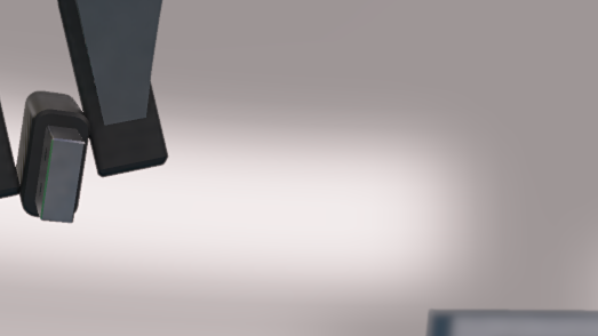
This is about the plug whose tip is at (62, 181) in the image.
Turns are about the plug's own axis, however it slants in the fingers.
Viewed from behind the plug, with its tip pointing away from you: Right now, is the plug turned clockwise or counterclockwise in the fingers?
Counterclockwise
